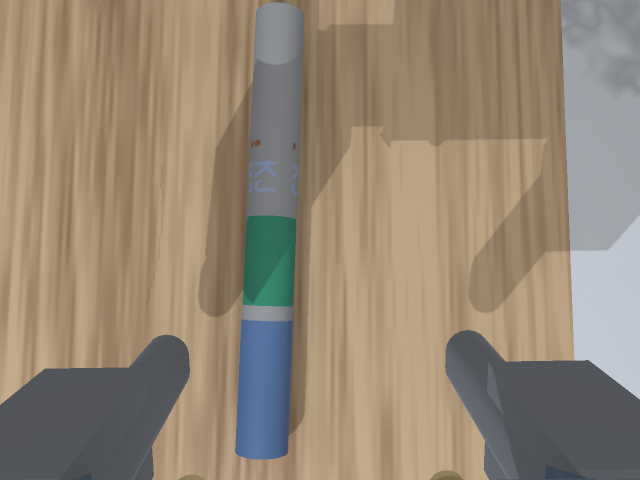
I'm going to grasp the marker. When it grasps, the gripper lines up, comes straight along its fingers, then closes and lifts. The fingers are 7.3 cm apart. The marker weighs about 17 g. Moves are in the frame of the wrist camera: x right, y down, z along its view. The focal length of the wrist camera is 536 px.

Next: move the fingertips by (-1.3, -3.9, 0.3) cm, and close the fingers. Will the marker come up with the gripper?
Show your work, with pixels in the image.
Open fingertips: (148, 227) and (398, 224)
Their height above the table: 2.2 cm
Way in: clear.
Between the pads: nothing. They close 0.4 cm short of it.
Answer: No

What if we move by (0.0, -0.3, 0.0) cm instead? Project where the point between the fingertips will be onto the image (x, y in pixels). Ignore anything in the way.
(317, 350)

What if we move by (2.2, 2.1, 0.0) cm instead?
(393, 435)

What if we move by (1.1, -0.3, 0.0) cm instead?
(354, 348)

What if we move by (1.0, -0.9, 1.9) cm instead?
(350, 319)

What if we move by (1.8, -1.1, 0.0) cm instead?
(381, 321)

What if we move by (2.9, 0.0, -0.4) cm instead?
(422, 363)

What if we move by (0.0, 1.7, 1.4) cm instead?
(317, 404)
